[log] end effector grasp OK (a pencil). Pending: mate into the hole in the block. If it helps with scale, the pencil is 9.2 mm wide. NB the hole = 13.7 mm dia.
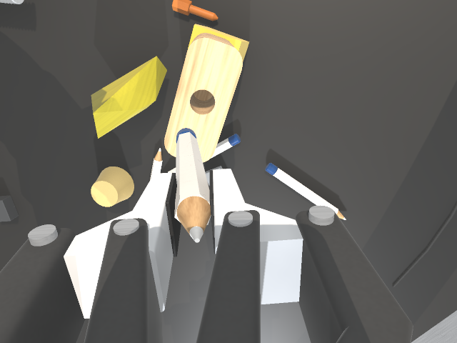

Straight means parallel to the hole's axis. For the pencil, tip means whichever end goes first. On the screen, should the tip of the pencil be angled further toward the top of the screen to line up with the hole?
Yes
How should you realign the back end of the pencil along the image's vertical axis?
Tilt it down
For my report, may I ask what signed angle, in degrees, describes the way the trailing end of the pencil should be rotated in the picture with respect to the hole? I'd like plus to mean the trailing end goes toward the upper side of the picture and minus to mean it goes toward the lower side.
-7°
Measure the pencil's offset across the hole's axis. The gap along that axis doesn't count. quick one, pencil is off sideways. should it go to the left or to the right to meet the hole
to the right
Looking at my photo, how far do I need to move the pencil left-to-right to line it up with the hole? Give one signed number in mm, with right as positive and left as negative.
+7.4 mm
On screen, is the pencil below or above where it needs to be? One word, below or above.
below
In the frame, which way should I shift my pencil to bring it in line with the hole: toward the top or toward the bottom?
top
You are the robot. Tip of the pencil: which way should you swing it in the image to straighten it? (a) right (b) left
a
